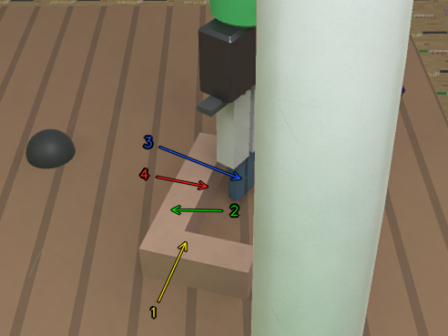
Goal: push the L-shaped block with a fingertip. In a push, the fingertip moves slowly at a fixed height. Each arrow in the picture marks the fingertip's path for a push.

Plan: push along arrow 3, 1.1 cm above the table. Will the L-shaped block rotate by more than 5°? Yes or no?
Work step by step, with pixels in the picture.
The push goes from (159, 147) to (240, 178).
In the picture, it goes mostly right.
The center of mass is at (195, 218). Projected to the push's height, it's at (195, 223).
The push's line passes above the center of mass.
Pushing right, above the center of mass, turns it clockwise.
Answer: Yes
